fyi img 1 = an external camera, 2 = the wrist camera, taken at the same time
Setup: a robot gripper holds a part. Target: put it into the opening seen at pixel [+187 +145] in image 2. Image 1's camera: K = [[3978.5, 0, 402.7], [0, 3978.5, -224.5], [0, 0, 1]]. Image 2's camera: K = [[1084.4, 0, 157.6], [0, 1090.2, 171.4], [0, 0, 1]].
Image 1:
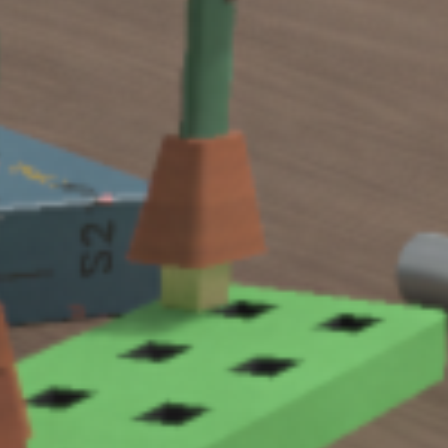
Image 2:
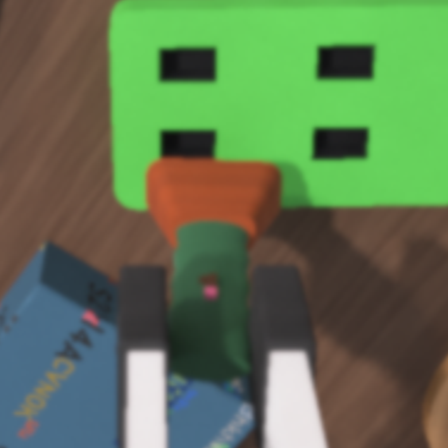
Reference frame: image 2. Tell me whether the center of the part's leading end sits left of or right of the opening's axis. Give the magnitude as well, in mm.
right, 5 mm
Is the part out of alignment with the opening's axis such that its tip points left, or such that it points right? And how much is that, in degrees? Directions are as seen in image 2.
right, 4.0°
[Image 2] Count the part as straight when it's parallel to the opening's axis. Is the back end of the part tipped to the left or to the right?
left
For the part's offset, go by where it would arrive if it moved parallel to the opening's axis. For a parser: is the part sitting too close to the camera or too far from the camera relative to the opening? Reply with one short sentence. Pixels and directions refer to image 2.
It is too far from the camera.
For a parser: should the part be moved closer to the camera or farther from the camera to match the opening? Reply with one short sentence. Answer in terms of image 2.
It should be moved closer to the camera.
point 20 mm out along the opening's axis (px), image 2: (191,189)
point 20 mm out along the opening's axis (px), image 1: (248,176)
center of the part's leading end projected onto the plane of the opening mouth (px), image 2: (213,171)
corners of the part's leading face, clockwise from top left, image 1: (161,307), (190,299), (226,303), (197,312)
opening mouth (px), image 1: (243,310)
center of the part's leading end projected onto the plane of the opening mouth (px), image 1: (194,312)
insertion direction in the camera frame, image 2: [-0.01, -0.42, 0.91]
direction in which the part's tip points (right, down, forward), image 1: [-0.06, 1.00, 0.02]
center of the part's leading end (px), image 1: (194,305)
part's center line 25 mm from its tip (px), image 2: (212,233)
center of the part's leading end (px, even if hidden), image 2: (214,173)
